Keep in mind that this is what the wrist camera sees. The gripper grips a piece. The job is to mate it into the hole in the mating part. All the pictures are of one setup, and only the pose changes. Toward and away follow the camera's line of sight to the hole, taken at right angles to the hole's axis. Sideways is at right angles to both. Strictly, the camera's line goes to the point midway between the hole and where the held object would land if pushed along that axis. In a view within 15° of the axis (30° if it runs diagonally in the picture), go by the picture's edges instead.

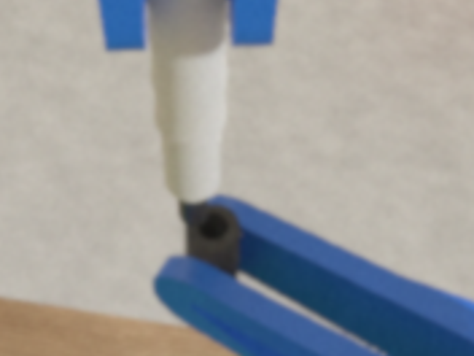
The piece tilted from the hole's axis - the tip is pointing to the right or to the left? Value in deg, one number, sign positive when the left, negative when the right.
0

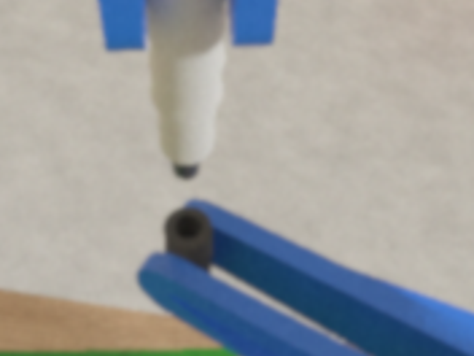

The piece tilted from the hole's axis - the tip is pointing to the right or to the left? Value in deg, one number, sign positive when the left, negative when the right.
+1

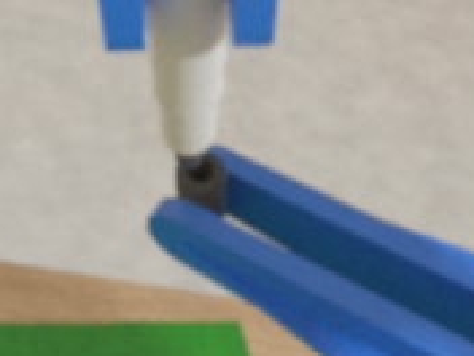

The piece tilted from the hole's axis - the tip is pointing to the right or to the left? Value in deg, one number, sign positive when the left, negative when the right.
0

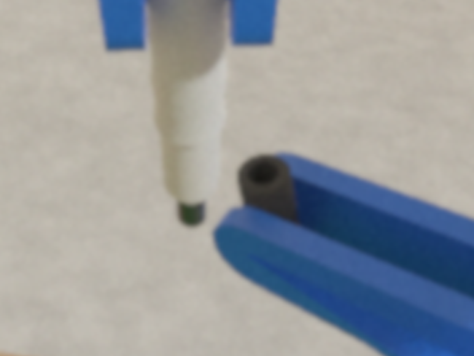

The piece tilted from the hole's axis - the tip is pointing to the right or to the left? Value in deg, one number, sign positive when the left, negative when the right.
+7

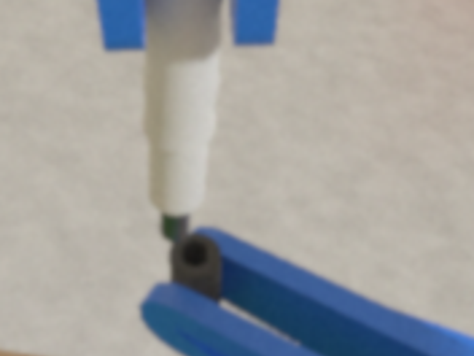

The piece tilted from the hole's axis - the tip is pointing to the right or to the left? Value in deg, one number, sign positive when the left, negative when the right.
+3

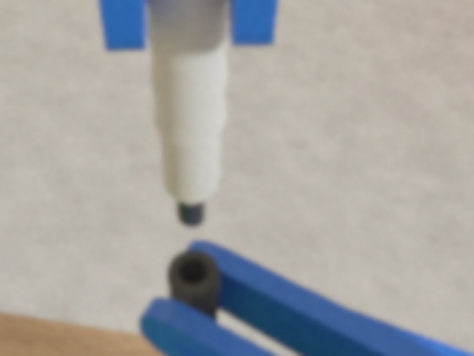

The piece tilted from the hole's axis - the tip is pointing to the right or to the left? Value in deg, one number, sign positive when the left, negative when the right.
0

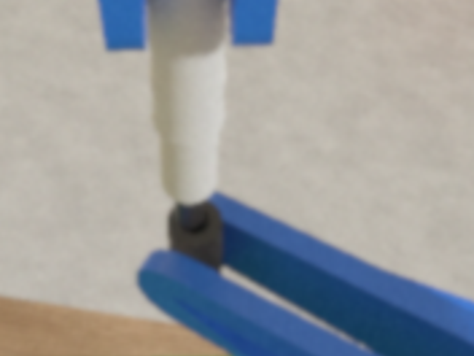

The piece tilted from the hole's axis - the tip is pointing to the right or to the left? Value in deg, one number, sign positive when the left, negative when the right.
0

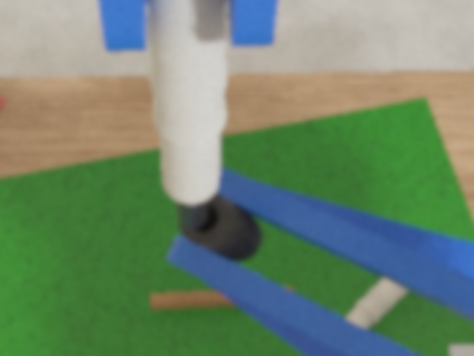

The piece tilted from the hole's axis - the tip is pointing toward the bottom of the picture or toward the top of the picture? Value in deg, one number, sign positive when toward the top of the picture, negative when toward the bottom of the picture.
-26
